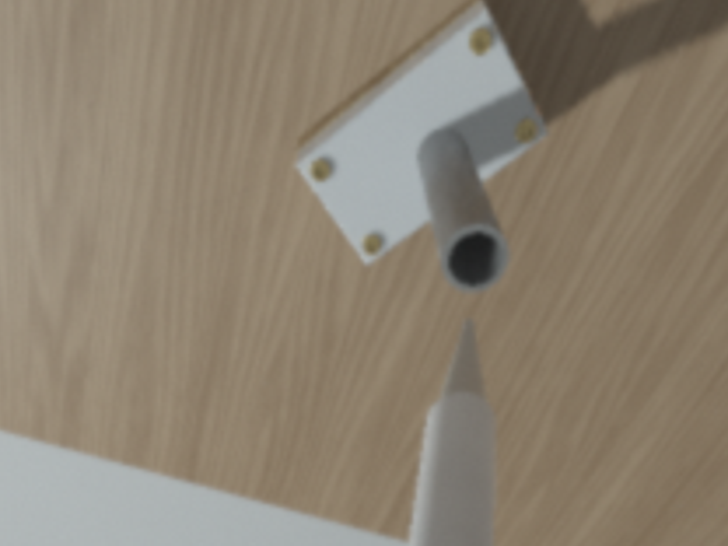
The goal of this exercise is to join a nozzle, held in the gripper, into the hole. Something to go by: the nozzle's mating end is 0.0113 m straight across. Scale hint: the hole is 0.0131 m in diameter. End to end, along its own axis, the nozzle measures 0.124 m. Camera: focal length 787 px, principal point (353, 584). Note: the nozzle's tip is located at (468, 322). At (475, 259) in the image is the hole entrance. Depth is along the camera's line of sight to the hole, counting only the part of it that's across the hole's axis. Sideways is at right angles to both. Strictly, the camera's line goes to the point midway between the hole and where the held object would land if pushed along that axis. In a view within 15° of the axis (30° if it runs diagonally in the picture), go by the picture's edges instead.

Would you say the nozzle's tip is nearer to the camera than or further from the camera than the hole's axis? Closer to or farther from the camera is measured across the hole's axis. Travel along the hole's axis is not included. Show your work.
Leading end at (468, 322), hole at (475, 259)
Gap along the axis ≈ 2.4 mm
Pushed straight in, it lands at (467, 318)
Its miss has a component of 52.6 px further from the camera
Scale that way ≈ 3.86 px/mm
Offset = 52.6 / 3.86 = 13.6 mm
=> further

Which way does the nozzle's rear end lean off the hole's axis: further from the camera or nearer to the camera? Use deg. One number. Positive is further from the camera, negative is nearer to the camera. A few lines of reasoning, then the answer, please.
Leading end at (468, 322)
50 mm back along its center line: (461, 421)
If it were straight, that would be at (497, 430)
The difference has a component of 18.9 px nearer to the camera
At about 4.13 px/mm, that's 18.9 / 4.13 = 4.6 mm
Its rear end leans asin(4.6 / 50) = 5° that way, so its leading end points further from the camera
=> -5

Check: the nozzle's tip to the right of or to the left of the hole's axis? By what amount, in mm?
5.6 mm left
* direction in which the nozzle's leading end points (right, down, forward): [0.14, -0.65, 0.75]
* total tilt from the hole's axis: 9 degrees
